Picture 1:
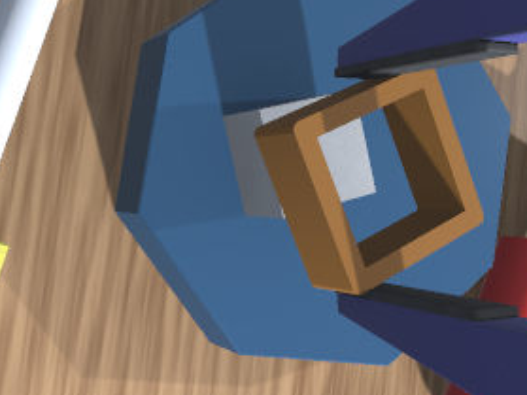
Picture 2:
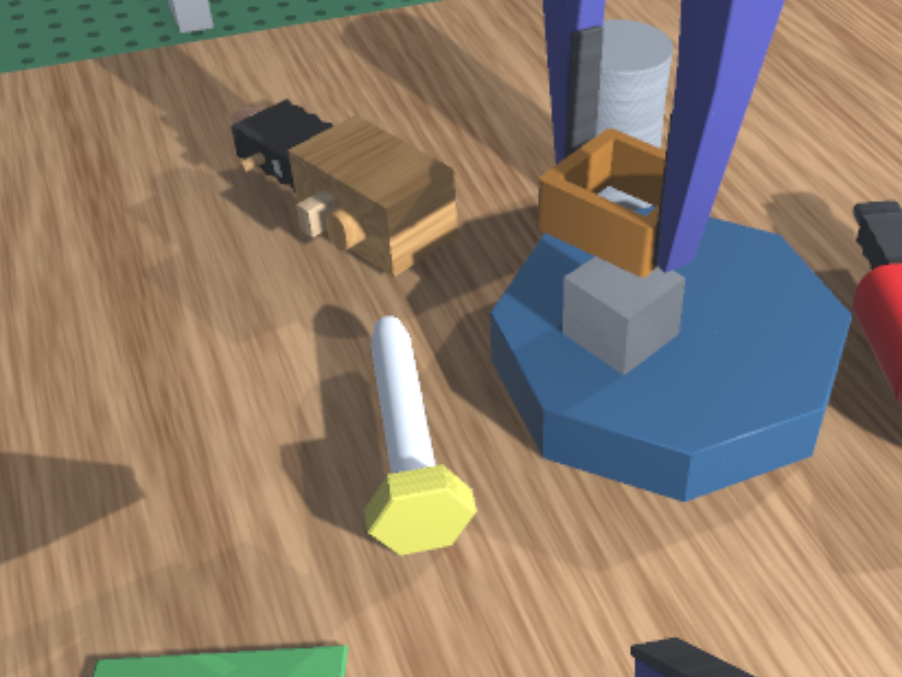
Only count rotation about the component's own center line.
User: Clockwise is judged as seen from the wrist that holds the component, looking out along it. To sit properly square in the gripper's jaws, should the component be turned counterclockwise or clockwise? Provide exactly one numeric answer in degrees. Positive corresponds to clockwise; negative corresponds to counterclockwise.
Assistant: 23.1
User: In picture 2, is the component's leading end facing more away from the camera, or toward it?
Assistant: away
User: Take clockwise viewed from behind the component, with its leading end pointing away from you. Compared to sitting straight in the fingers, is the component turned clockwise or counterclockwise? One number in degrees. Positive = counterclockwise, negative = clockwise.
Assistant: 23.1
